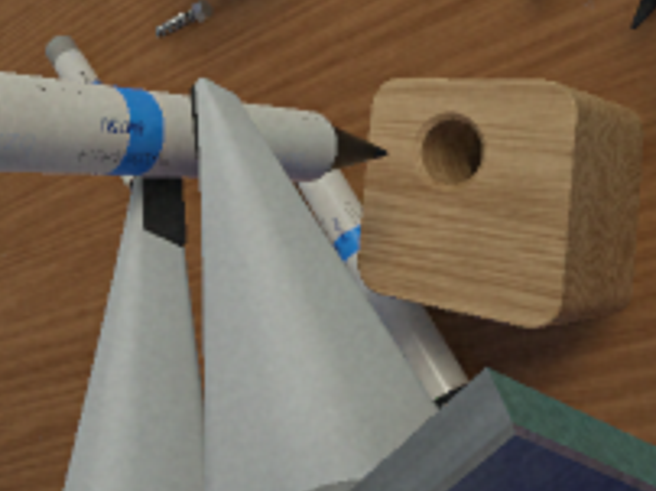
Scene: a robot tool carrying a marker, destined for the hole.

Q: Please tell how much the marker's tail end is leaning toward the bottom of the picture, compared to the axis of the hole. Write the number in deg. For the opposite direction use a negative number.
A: 1.9
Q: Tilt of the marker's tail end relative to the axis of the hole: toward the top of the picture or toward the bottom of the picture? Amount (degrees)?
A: 1.9° down
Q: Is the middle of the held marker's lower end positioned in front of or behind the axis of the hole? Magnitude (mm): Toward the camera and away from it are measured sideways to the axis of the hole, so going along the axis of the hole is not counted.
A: 6 mm behind
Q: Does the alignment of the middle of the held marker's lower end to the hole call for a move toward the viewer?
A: yes
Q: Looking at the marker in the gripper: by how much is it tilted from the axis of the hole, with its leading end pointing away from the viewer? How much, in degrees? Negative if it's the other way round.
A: -1.3
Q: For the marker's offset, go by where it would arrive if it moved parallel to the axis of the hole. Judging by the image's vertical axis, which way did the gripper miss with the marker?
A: Down
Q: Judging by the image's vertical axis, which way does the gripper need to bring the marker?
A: Up
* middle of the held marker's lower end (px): (385, 152)
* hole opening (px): (447, 151)
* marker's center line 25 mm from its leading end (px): (332, 148)
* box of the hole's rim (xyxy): [417, 118, 479, 185]
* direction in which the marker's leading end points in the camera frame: [0.72, 0.09, 0.68]
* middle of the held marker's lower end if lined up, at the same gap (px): (405, 145)
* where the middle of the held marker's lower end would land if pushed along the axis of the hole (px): (428, 158)
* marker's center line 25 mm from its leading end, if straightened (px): (334, 145)
